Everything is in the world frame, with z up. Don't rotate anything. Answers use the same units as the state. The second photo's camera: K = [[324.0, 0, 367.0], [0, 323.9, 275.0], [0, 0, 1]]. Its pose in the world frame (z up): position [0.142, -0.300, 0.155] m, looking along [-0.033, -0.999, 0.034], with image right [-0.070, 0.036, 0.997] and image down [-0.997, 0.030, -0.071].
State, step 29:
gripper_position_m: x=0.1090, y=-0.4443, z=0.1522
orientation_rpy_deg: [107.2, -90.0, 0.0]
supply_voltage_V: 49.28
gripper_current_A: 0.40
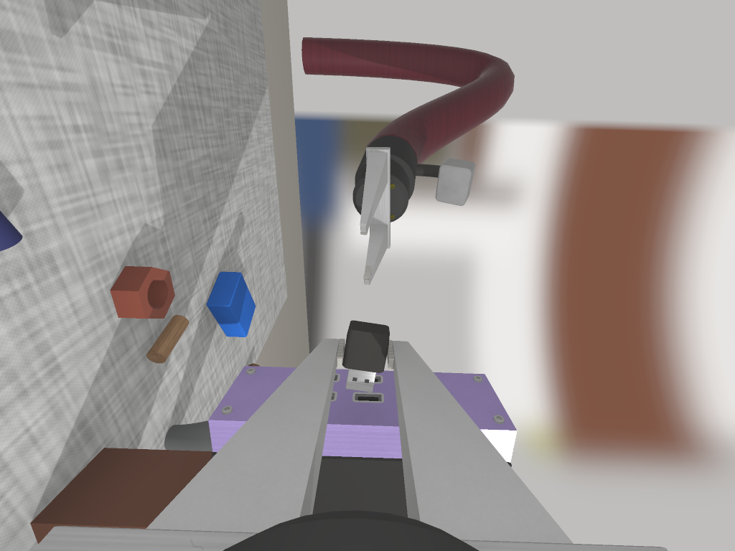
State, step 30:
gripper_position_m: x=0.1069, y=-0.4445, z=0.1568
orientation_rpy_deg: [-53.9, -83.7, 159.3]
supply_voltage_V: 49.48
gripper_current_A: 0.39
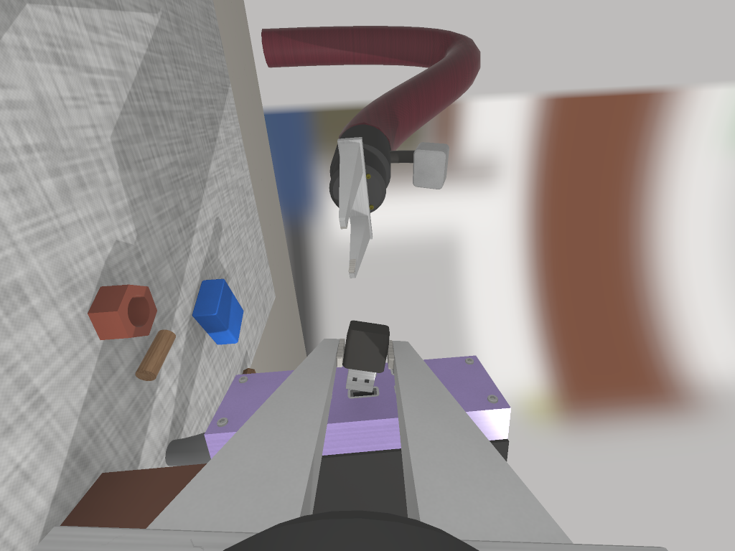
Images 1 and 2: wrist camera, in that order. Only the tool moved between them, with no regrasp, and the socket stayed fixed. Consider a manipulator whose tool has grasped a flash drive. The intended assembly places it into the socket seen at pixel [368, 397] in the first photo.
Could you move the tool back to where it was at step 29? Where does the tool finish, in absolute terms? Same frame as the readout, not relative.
x=0.1090, y=-0.4443, z=0.1522
